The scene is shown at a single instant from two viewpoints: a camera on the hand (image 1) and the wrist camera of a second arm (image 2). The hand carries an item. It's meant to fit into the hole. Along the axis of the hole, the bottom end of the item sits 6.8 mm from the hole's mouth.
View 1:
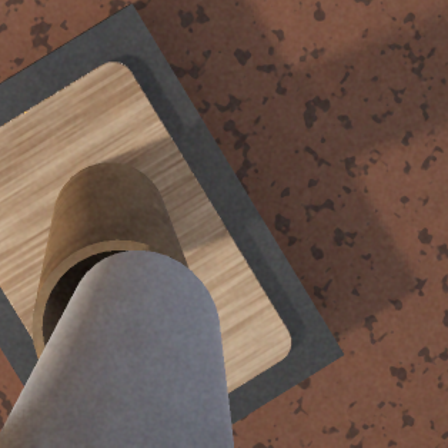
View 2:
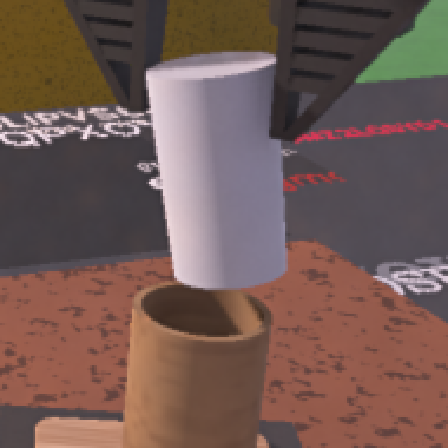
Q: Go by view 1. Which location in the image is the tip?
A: (143, 325)
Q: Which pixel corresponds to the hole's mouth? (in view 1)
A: (118, 326)
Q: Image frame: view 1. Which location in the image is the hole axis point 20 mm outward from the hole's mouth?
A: (128, 438)
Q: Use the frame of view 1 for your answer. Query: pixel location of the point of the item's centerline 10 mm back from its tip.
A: (133, 378)
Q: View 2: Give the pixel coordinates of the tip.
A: (229, 269)
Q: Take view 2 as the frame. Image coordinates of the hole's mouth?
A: (201, 309)
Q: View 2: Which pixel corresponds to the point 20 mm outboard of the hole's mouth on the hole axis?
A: (212, 201)
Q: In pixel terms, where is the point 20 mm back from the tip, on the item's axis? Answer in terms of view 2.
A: (219, 157)
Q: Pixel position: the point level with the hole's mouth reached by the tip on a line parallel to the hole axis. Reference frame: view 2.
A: (225, 305)
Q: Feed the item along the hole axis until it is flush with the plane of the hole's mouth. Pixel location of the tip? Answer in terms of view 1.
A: (138, 297)
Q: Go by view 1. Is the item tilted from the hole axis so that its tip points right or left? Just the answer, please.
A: Right
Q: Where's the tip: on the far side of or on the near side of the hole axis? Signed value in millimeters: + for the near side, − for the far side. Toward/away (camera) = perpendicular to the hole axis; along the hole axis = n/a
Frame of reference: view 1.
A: 3
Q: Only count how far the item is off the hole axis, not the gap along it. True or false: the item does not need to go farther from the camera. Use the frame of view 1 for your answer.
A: False
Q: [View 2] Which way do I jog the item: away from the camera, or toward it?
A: toward
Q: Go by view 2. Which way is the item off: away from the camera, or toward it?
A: away
